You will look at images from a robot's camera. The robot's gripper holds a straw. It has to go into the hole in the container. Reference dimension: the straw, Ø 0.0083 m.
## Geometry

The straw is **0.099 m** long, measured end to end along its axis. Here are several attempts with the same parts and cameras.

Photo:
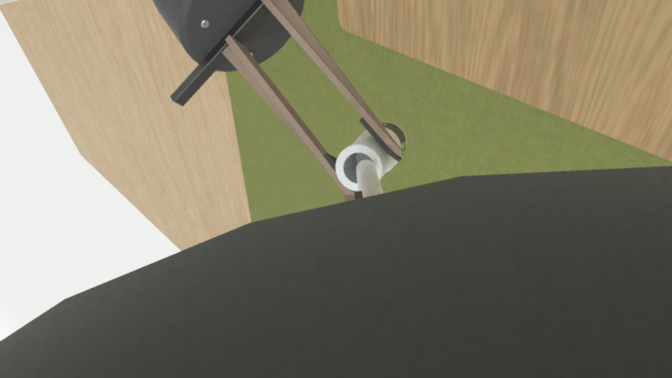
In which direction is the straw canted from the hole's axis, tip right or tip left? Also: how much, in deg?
Left, 12 degrees
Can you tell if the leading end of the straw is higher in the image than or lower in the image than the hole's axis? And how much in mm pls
Higher, 0.3 mm
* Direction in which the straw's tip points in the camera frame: [0.02, -0.23, 0.97]

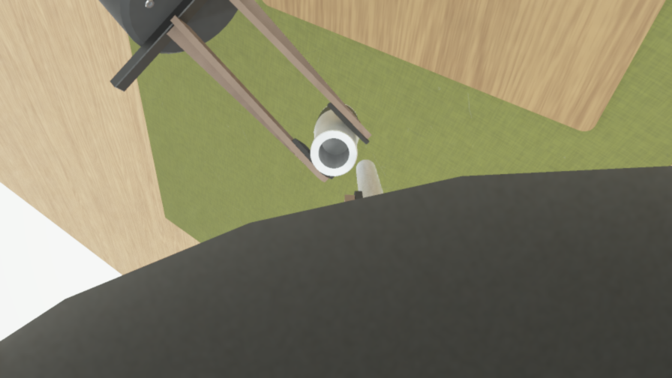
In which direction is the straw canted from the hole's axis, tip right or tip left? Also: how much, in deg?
Left, 1 degree
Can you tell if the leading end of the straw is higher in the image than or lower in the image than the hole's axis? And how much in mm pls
Lower, 4.8 mm
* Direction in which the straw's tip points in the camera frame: [0.02, -0.23, 0.97]

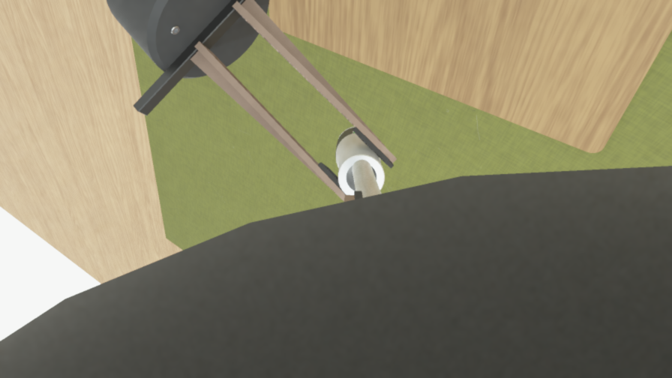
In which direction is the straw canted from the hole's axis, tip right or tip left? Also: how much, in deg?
Left, 1 degree
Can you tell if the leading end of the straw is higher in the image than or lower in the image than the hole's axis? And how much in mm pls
Higher, 5.8 mm
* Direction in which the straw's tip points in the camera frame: [-0.01, -0.23, 0.97]

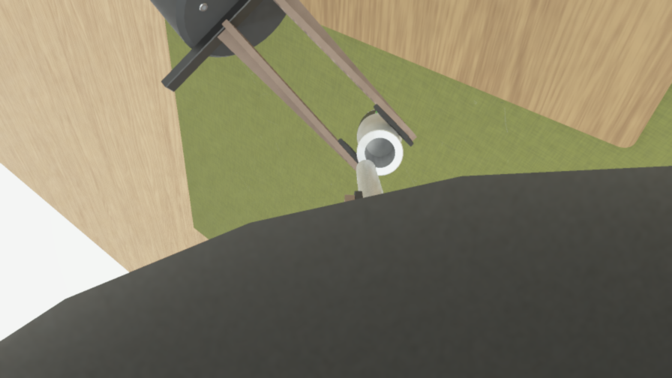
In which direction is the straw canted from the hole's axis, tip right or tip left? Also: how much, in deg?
Left, 3 degrees
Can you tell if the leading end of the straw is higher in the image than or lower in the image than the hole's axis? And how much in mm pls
Lower, 4.9 mm
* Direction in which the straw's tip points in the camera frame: [0.02, -0.23, 0.97]

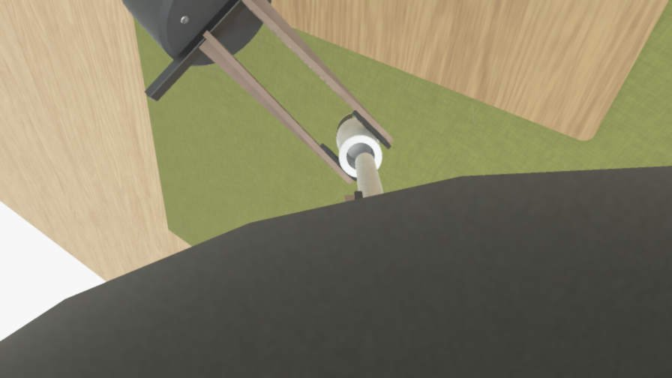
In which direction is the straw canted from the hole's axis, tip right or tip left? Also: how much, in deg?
0 degrees
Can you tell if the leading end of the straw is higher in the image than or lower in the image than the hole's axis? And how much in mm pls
Higher, 2.8 mm
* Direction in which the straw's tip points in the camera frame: [0.01, -0.27, 0.96]
